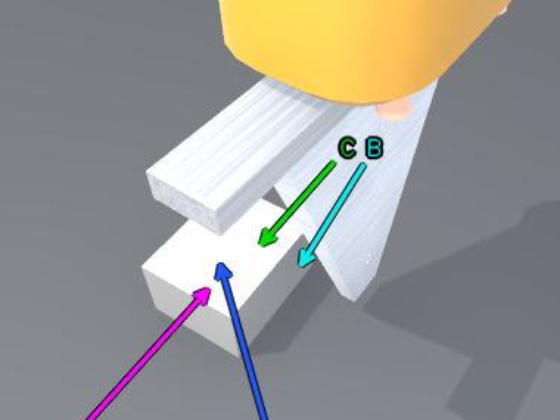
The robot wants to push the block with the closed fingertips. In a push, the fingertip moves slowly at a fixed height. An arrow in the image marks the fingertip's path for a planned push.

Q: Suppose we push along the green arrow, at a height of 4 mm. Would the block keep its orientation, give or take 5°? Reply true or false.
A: true
